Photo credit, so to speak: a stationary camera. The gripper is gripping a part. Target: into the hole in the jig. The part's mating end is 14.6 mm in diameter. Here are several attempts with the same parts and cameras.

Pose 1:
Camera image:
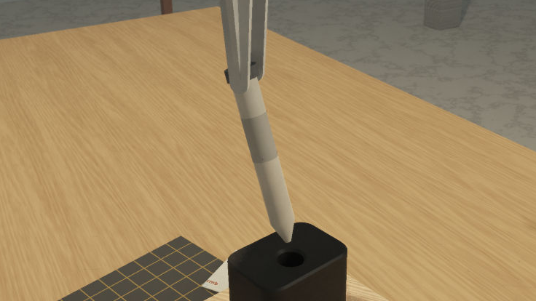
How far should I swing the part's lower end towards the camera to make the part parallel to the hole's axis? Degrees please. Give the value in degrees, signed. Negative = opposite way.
-8
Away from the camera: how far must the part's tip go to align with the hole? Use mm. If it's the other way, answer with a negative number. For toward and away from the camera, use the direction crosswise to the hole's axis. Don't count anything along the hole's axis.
-1.4
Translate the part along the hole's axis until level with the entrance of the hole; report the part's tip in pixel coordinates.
(288, 255)
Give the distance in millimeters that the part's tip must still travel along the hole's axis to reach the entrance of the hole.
10.3 mm

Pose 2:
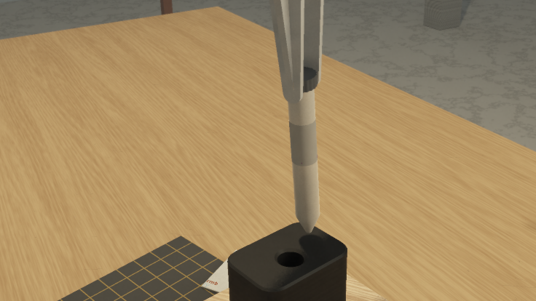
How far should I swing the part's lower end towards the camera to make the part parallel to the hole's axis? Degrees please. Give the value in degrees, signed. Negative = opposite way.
6
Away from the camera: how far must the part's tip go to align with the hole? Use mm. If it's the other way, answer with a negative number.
-19.5
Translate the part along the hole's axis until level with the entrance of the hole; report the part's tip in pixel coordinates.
(308, 238)
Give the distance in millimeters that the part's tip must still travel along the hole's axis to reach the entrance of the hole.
5.4 mm
